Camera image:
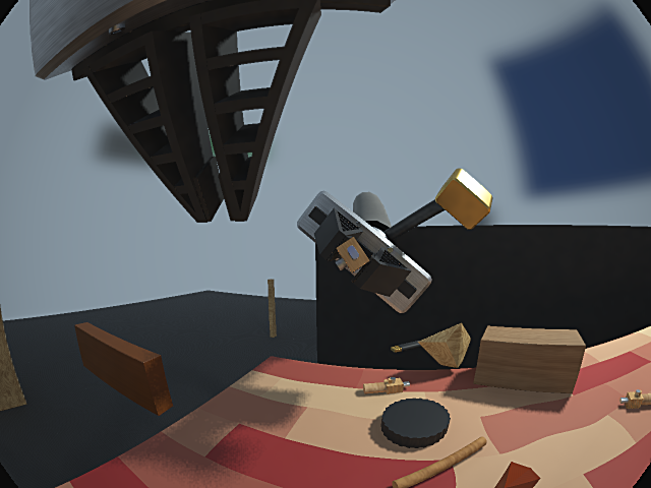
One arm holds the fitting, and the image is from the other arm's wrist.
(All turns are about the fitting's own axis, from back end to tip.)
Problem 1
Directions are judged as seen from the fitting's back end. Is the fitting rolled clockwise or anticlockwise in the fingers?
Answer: Anticlockwise

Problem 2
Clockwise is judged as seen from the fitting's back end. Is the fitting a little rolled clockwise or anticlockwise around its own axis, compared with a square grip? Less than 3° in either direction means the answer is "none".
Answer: Anticlockwise

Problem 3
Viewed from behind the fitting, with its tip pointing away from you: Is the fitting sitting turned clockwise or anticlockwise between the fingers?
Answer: Anticlockwise

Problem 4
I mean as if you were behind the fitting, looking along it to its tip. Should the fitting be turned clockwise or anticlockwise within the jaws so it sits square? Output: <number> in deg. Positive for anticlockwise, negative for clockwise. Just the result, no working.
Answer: -17
